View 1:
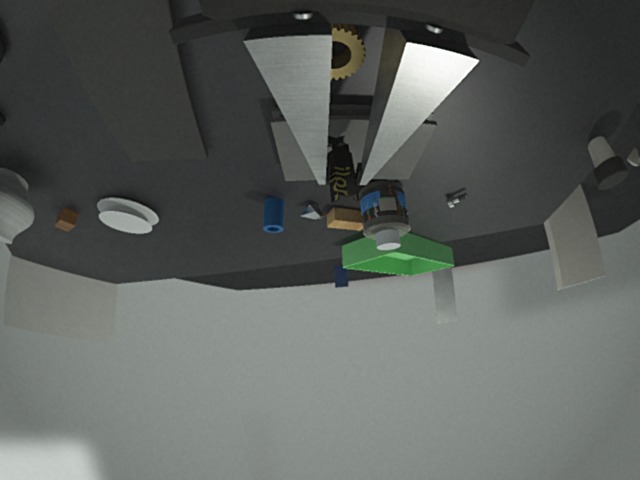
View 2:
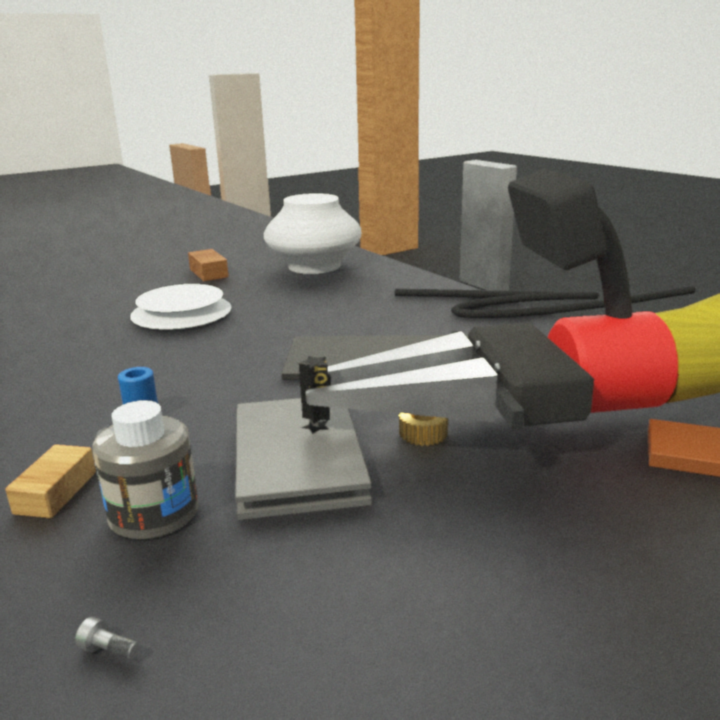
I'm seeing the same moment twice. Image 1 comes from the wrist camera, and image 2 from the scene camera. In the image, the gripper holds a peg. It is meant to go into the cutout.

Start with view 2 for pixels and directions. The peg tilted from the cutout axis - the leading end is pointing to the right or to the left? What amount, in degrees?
0 degrees
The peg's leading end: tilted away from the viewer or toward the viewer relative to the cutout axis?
Away
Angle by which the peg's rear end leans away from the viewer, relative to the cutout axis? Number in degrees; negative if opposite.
-3
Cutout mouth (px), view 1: (335, 142)
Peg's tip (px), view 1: (339, 150)
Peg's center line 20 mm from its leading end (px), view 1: (343, 177)
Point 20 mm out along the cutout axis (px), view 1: (337, 169)
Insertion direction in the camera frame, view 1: [-0.03, -0.95, 0.31]
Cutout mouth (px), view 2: (316, 426)
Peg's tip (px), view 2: (317, 417)
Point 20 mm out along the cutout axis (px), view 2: (314, 393)
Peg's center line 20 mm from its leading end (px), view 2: (315, 385)
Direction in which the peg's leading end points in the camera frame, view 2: [0.02, 0.90, 0.44]
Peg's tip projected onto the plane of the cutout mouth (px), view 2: (317, 427)
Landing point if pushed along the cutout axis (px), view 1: (338, 142)
